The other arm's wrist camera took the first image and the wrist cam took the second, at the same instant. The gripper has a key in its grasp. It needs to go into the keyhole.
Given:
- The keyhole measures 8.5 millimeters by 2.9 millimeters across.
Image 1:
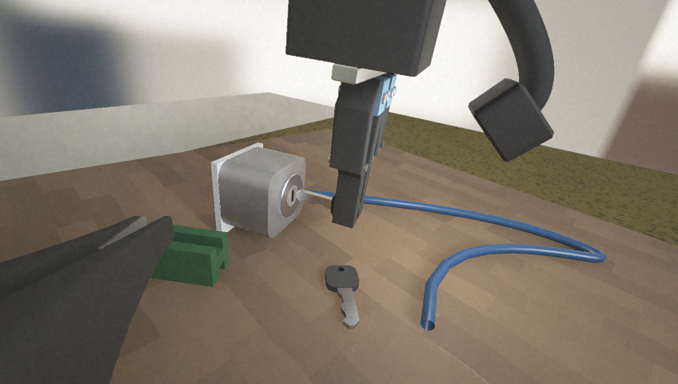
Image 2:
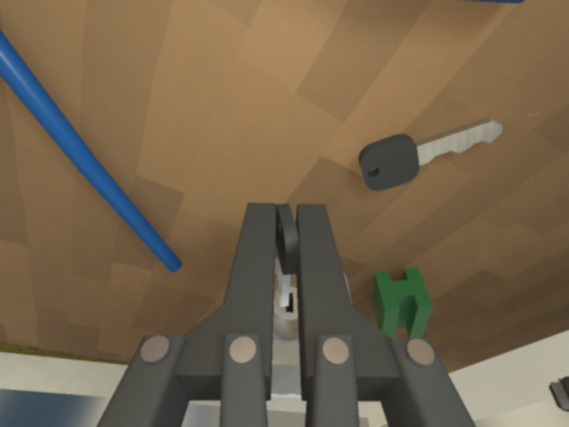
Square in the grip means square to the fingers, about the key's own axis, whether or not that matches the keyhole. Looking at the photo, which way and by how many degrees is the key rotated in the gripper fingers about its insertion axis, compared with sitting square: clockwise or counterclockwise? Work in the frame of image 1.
counterclockwise, 10°
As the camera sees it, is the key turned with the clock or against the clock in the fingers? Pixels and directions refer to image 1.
against
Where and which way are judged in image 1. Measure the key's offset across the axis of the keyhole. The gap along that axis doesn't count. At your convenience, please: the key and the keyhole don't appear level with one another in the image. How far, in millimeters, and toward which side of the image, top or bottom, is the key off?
Toward the top, 2 mm
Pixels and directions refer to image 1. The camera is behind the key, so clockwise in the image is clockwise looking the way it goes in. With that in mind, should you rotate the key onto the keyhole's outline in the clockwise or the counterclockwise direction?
Rotate it in the clockwise direction.
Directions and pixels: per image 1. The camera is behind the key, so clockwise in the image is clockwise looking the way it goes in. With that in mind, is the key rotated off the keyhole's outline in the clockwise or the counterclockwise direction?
It's rotated off in the counterclockwise direction.
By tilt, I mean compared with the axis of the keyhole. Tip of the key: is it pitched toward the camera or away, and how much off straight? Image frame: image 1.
Toward, 4°
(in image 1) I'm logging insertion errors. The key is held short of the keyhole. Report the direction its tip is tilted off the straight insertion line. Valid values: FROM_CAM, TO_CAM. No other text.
TO_CAM
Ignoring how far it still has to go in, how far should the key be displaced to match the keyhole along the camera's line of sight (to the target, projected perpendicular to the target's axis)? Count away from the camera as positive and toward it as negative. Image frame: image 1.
-2 mm
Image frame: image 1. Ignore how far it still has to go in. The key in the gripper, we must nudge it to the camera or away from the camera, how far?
To the camera, 2 mm.
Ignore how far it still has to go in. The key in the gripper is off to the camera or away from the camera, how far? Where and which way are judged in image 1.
Away from the camera, 2 mm.
